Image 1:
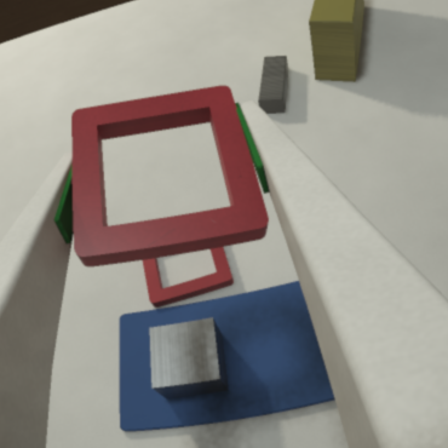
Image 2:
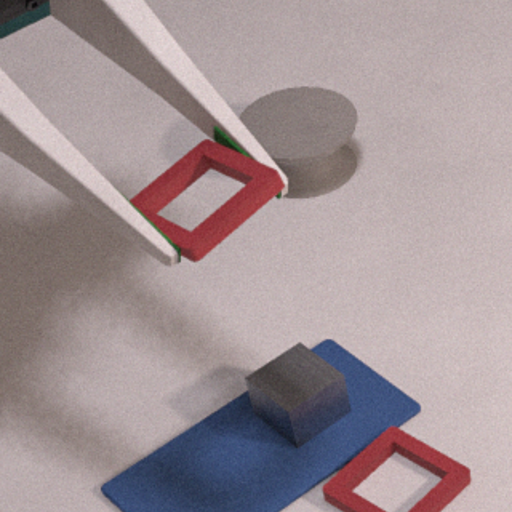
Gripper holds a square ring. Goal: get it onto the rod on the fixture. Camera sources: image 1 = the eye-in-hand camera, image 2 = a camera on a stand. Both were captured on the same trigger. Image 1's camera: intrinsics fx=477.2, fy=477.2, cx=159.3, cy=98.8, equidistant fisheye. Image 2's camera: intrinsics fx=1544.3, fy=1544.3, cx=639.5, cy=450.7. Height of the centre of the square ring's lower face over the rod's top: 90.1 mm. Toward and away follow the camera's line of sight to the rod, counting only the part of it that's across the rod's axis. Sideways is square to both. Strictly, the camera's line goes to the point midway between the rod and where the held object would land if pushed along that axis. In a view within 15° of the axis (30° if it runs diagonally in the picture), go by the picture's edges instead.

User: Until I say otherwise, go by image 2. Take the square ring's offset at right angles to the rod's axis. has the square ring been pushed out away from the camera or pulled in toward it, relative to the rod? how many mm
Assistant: pulled in toward the camera, 15 mm

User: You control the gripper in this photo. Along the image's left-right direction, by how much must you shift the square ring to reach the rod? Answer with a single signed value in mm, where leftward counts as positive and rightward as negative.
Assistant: -14 mm

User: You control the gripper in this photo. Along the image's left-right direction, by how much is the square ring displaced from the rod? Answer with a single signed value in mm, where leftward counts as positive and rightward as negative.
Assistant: +14 mm

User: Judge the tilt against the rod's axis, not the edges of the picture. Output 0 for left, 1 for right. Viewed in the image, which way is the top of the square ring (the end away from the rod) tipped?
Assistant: 0

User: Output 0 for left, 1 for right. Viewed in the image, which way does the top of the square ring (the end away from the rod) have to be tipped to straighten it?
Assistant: 1

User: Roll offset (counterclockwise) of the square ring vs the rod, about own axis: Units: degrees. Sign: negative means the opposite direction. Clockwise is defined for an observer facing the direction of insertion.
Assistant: 3

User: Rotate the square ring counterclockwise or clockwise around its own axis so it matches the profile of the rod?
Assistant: clockwise
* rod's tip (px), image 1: (183, 352)
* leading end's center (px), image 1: (162, 177)
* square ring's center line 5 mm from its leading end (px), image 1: (160, 164)
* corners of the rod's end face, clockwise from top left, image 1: (149, 327), (212, 317), (219, 378), (151, 387)
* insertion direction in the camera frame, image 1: [0.28, 0.73, 0.62]
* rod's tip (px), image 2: (294, 376)
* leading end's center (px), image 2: (205, 206)
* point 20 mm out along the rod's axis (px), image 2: (284, 334)
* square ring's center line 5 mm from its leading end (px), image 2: (197, 193)
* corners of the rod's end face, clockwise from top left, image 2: (244, 377), (299, 342), (344, 375), (288, 412)
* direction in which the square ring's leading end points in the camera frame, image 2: [0.22, 0.63, 0.74]
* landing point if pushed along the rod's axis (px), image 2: (262, 414)
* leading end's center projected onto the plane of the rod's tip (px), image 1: (233, 328)

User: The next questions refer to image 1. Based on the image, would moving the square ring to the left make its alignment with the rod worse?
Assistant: No
